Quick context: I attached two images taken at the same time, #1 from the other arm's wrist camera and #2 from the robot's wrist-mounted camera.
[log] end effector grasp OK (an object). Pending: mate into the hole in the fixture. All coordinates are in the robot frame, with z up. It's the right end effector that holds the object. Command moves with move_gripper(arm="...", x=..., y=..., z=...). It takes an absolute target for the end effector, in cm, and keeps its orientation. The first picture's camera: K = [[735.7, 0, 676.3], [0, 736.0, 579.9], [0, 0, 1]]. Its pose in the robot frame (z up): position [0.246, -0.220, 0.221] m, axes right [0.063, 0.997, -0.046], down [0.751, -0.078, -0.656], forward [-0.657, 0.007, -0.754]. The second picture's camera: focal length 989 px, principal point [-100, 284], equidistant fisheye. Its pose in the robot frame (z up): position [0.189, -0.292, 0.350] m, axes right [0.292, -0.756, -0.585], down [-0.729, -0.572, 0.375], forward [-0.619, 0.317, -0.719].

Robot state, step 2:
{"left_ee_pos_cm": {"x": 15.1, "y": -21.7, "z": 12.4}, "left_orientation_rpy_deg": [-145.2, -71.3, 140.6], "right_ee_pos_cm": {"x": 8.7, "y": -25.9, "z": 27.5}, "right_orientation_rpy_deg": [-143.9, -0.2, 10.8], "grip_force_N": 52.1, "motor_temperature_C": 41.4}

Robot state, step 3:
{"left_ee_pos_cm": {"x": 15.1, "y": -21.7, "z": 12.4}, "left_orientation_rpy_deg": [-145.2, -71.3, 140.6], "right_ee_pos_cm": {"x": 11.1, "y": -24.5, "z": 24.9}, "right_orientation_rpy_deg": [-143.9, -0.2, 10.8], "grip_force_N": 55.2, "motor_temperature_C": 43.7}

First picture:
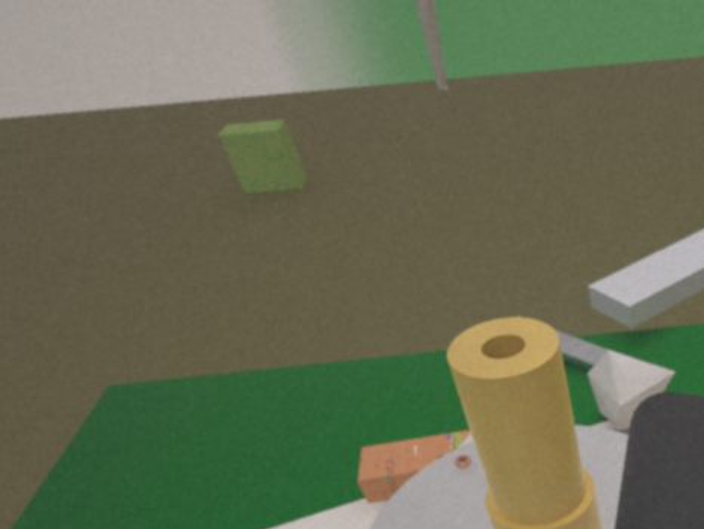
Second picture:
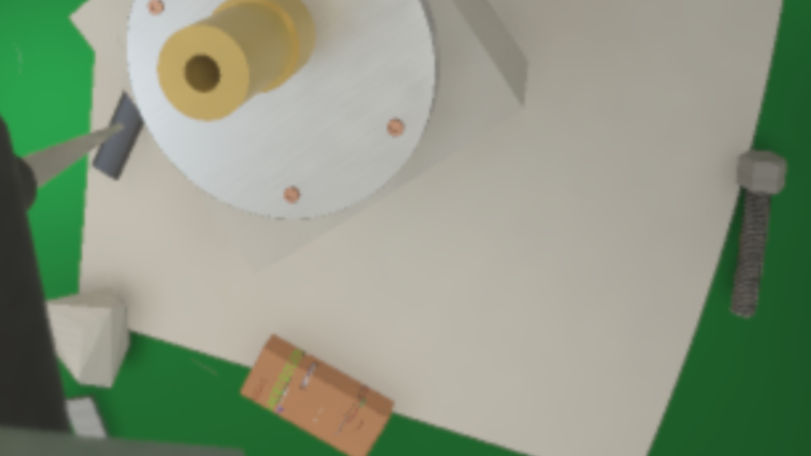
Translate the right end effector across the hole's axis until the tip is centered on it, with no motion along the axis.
move_gripper(arm="right", x=11.3, y=-24.5, z=24.9)

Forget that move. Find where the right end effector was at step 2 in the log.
{"x": 8.7, "y": -25.9, "z": 27.5}

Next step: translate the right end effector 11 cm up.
move_gripper(arm="right", x=11.1, y=-24.5, z=35.9)
